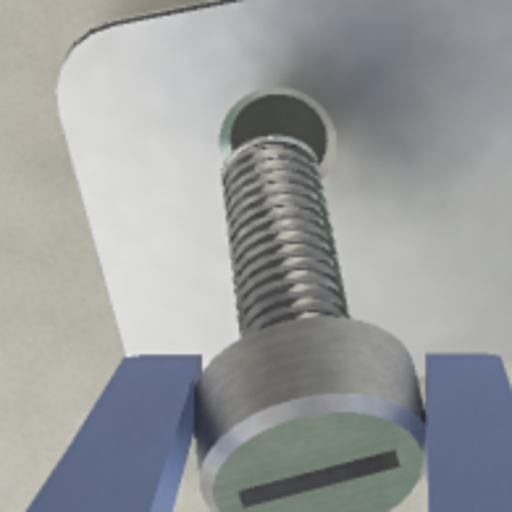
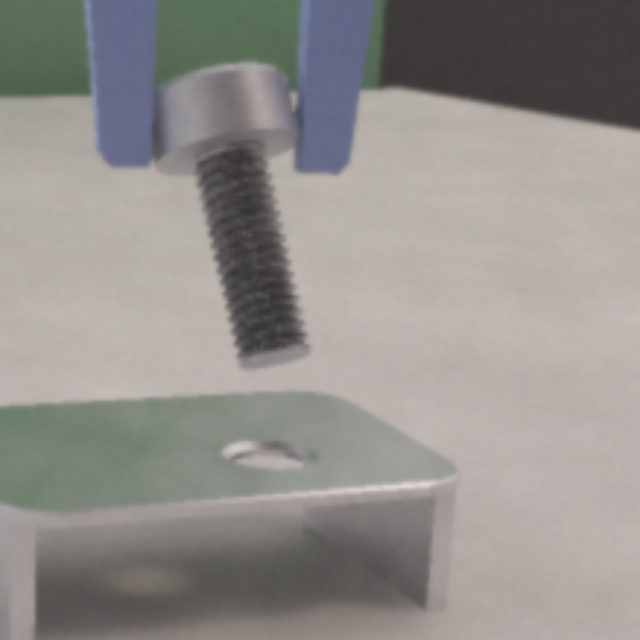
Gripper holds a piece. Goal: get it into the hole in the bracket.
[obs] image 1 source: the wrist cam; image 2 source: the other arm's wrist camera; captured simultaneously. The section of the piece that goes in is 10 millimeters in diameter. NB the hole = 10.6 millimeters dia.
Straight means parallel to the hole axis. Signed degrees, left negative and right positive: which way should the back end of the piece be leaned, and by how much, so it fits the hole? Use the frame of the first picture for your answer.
-17°

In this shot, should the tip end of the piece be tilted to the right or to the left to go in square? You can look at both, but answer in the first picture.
It should be tilted to the right.

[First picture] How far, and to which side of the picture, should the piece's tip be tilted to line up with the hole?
17° to the right

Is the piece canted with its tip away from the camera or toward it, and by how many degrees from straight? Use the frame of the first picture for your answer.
Tip toward the camera, 21°

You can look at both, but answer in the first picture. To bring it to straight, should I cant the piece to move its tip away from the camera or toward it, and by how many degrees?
Tip away from the camera, 21°

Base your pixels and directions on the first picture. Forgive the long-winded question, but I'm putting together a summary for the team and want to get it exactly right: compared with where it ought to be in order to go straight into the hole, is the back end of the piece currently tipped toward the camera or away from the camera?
Away

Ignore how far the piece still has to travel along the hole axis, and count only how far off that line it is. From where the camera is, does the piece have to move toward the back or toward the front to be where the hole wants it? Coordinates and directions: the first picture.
back

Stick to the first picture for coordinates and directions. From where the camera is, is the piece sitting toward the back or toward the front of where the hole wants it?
front

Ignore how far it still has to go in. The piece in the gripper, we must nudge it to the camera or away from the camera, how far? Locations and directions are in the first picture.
Away from the camera, 1.7 mm.
